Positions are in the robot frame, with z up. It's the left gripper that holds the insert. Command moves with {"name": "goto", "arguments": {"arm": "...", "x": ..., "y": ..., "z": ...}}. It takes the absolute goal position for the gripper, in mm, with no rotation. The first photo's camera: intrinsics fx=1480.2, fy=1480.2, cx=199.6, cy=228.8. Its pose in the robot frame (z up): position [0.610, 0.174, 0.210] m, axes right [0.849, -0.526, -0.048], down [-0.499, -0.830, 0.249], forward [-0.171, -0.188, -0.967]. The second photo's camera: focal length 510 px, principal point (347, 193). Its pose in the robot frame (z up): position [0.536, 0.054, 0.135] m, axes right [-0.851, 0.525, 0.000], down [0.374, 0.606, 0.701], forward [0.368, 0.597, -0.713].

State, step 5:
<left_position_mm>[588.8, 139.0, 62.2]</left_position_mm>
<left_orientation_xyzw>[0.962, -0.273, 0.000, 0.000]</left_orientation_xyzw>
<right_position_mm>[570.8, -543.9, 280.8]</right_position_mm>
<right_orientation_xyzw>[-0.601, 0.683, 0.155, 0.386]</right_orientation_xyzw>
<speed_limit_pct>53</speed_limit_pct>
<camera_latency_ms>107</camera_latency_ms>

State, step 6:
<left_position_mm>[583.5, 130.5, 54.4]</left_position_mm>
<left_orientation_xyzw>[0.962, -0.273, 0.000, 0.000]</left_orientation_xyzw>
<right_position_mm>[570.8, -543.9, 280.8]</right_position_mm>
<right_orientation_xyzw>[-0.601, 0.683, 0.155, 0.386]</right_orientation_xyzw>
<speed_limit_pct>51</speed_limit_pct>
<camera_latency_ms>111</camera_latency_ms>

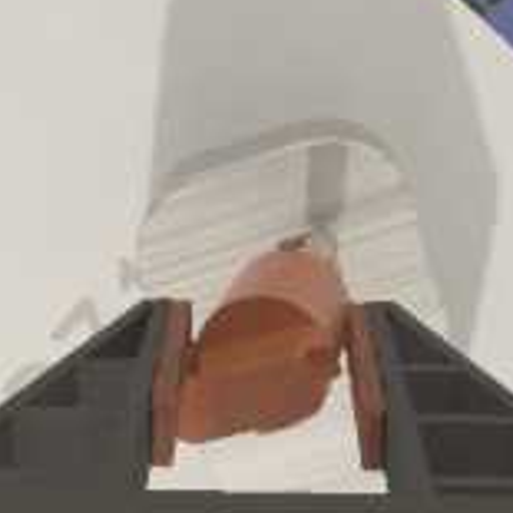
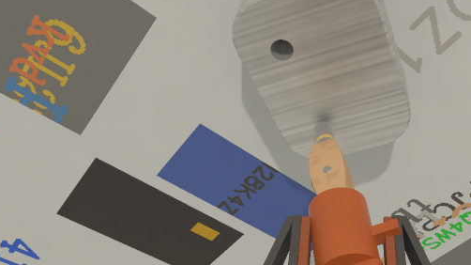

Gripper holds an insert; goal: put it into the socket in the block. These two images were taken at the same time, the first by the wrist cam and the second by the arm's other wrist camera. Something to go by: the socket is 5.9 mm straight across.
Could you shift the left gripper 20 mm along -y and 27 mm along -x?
{"name": "goto", "arguments": {"arm": "left", "x": 556.5, "y": 110.5, "z": 54.4}}
